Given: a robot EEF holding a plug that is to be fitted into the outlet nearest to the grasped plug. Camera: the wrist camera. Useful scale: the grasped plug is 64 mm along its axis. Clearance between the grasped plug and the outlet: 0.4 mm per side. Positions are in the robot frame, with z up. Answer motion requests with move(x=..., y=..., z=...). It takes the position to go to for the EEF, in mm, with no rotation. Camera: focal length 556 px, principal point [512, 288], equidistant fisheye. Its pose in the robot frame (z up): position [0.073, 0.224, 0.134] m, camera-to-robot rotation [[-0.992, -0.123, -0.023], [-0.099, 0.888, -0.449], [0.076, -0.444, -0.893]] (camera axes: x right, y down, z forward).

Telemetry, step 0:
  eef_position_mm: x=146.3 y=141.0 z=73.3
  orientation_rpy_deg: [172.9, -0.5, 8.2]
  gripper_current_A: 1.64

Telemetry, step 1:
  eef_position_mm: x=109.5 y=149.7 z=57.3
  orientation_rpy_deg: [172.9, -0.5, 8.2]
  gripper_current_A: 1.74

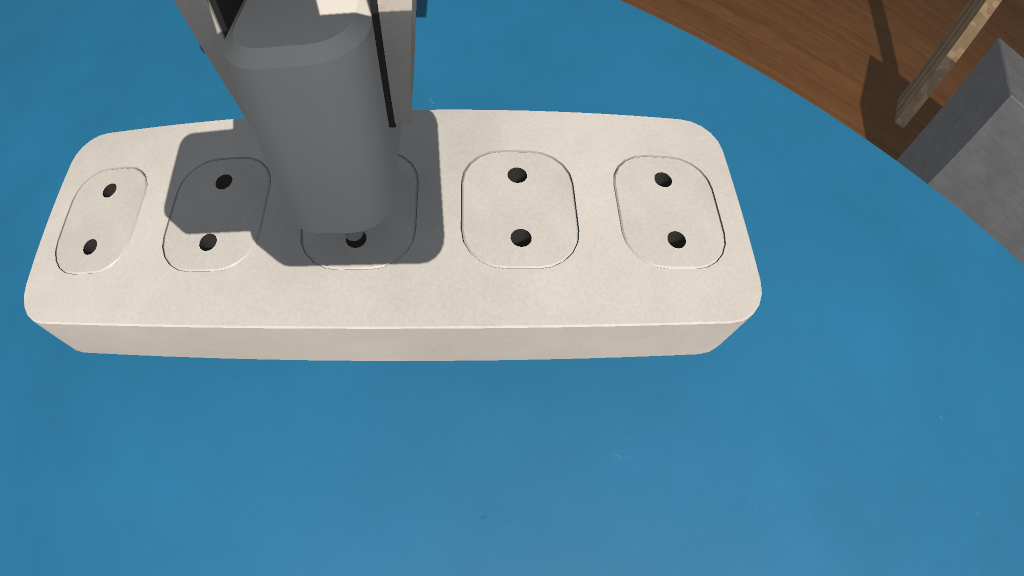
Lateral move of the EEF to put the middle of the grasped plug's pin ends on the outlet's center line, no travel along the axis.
move(x=109.4, y=149.8, z=57.3)
